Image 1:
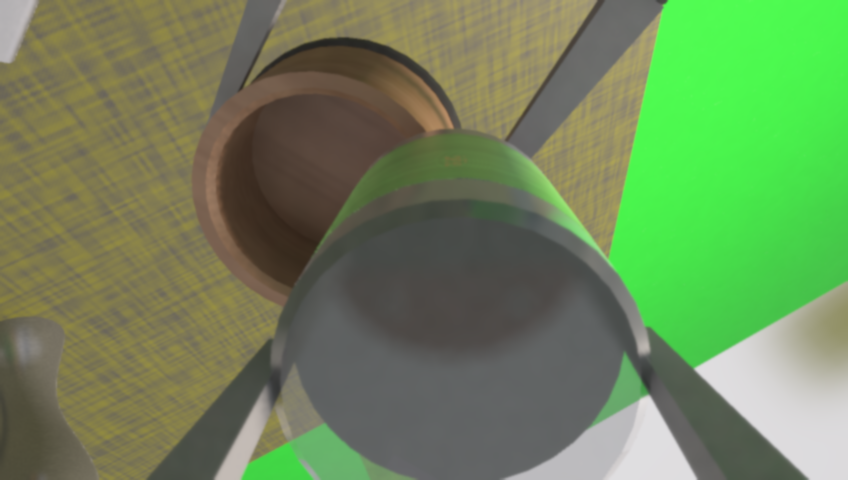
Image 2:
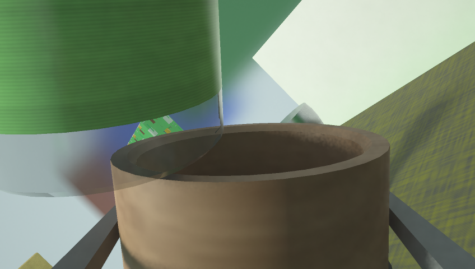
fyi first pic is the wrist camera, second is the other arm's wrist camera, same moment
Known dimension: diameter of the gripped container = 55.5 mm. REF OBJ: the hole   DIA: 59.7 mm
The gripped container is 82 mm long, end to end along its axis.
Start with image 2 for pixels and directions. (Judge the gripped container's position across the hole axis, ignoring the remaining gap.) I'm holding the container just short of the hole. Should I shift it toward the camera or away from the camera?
I should shift it away from the camera.
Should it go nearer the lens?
No
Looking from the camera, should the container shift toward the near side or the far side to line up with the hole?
Far side
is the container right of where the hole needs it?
no
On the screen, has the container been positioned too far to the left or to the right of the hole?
It has been positioned too far to the left.
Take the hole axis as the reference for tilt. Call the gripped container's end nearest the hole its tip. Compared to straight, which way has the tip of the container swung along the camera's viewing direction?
Away from the camera
